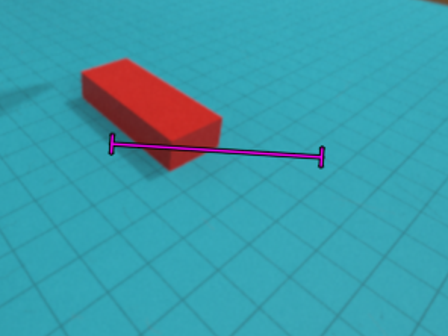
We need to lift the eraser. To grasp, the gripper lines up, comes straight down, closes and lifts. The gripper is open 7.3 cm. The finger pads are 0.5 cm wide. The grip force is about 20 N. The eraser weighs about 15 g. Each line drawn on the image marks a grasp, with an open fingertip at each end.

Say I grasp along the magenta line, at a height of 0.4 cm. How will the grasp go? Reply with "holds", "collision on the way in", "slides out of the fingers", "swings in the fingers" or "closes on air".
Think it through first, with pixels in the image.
Open fingertips: [111, 143] and [321, 157]
Way in: clear.
The fingers overlap it by 0.9 cm from their tips.
They meet a corner or a slope.
That's too steep for friction to hold.
Answer: slides out of the fingers
